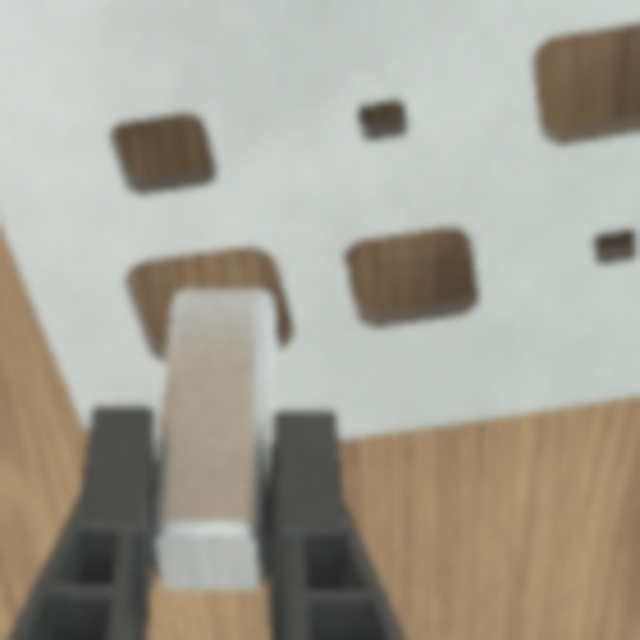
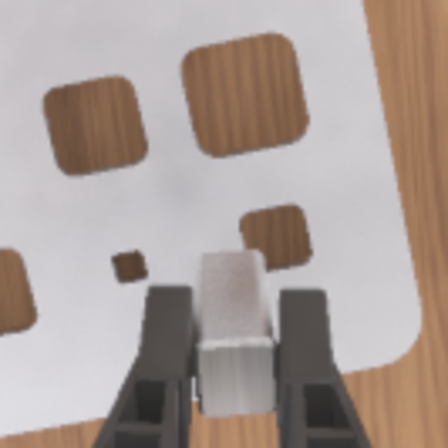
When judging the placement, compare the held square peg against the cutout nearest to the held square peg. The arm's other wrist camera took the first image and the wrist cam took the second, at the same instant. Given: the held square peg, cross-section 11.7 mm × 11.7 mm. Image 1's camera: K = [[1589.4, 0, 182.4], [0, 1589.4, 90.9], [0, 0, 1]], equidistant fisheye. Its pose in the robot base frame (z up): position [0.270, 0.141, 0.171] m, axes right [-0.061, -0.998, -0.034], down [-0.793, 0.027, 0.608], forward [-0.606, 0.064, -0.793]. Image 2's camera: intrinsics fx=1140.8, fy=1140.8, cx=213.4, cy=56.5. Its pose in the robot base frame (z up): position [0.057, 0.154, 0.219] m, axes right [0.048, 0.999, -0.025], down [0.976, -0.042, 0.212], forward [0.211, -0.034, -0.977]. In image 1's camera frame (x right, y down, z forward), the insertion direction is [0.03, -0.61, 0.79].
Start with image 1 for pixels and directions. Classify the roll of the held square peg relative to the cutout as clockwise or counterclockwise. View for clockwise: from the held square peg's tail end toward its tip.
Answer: clockwise
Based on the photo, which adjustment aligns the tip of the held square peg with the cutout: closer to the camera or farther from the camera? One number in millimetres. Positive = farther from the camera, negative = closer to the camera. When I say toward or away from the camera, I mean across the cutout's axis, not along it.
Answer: -2
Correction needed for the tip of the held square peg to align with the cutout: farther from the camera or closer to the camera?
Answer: closer
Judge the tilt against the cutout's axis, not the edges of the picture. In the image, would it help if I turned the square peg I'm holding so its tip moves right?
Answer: No
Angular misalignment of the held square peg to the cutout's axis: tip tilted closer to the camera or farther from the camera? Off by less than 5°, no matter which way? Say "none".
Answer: none
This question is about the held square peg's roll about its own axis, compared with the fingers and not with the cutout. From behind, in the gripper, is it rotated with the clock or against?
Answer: against
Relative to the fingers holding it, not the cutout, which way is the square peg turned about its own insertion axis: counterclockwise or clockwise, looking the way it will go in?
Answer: Counterclockwise
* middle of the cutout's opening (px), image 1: (163, 154)
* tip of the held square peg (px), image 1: (225, 320)
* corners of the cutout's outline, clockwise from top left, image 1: (103, 124), (201, 108), (222, 184), (127, 198)
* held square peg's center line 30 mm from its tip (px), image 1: (210, 525)
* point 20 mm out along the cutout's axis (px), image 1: (156, 260)
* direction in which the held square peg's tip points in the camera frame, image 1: [0.07, -0.62, 0.78]
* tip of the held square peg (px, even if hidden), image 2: (230, 282)
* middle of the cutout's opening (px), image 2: (275, 238)
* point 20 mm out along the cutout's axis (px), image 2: (279, 281)
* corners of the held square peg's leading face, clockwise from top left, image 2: (198, 256), (258, 251), (262, 308), (202, 312)
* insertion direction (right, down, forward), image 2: [0.02, -0.21, 0.98]
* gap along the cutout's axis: 27 mm
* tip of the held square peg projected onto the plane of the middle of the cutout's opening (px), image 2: (232, 224)
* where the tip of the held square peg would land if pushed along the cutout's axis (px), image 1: (228, 171)
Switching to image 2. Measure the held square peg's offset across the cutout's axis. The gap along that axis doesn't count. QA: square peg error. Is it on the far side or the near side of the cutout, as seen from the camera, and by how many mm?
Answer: Near side, 3 mm
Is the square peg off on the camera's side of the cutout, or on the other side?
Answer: the camera's side
